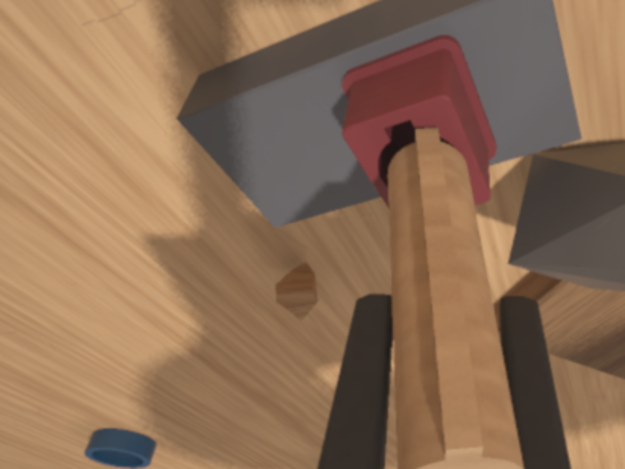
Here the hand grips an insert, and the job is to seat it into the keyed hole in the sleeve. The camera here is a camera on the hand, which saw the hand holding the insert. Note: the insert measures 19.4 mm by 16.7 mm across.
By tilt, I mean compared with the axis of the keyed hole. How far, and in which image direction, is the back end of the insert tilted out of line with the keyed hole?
6° to the right

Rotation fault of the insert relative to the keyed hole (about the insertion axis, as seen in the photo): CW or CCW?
CW

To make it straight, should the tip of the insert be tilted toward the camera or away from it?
The tip should be tilted 3° toward the camera.

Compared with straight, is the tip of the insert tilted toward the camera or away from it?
The tip is tilted 3° away from the camera.

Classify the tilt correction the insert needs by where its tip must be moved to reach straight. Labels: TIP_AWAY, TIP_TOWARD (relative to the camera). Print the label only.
TIP_TOWARD

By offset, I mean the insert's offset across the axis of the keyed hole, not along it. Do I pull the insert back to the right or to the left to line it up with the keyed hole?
left
